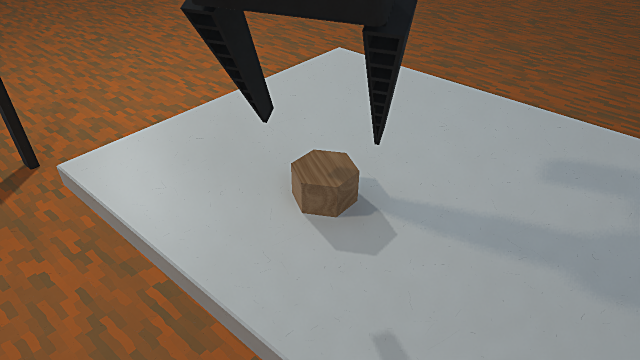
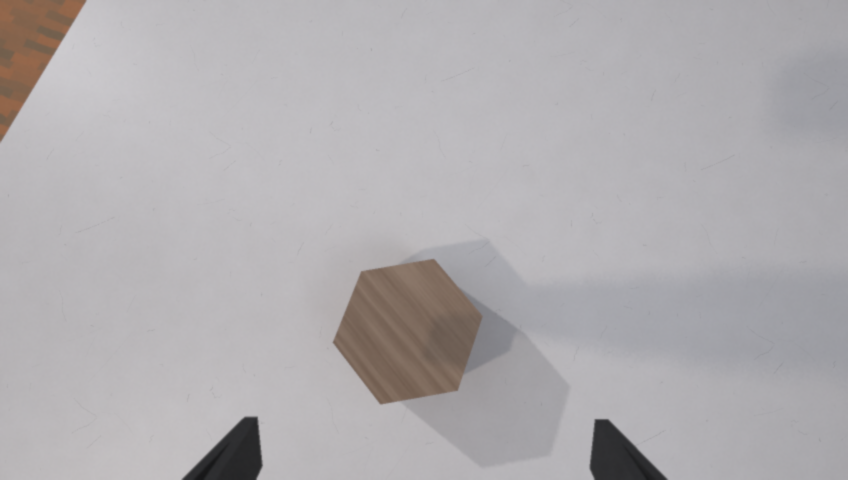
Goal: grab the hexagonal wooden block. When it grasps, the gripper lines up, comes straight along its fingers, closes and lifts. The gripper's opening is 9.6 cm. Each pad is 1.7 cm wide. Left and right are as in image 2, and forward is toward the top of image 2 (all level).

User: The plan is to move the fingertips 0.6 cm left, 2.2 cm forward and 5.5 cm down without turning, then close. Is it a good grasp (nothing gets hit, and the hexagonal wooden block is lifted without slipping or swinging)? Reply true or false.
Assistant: false

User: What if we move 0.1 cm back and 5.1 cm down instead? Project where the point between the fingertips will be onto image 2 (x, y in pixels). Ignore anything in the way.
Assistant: (427, 411)

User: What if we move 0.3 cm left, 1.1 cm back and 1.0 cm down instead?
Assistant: (417, 472)

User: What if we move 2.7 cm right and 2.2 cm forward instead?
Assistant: (515, 364)

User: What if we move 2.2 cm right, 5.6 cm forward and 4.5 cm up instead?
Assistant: (530, 214)
